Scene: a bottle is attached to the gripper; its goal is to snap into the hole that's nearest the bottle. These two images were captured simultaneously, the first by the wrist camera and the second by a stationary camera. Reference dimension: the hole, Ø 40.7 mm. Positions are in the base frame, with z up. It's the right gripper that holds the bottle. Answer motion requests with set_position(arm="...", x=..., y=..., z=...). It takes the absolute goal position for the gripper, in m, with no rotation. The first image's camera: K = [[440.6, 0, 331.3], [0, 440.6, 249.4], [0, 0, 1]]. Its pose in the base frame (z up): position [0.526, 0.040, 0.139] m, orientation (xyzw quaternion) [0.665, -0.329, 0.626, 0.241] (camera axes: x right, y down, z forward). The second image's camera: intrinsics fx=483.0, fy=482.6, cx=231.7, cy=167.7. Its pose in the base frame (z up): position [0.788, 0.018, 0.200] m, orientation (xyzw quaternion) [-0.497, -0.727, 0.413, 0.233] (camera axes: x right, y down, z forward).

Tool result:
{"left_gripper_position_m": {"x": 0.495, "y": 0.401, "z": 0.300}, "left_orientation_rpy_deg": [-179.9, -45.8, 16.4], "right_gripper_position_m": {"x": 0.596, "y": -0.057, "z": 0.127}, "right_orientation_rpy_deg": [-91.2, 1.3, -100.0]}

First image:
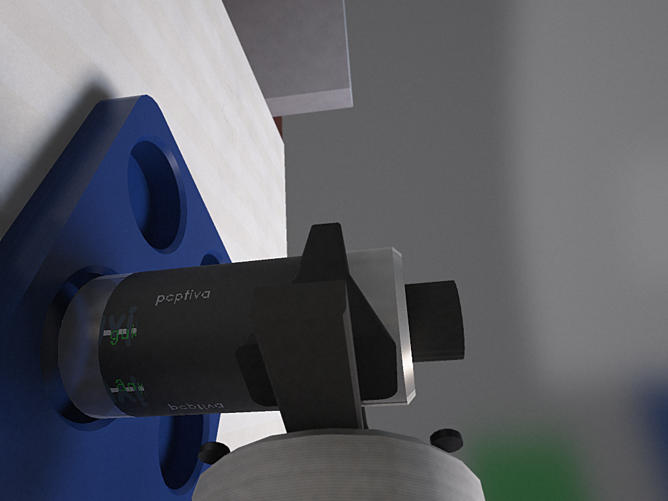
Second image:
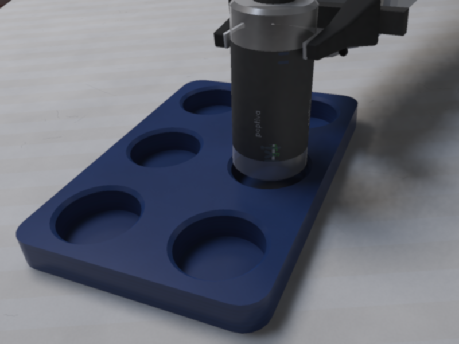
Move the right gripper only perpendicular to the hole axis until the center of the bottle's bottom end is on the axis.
set_position(arm="right", x=0.596, y=-0.057, z=0.127)
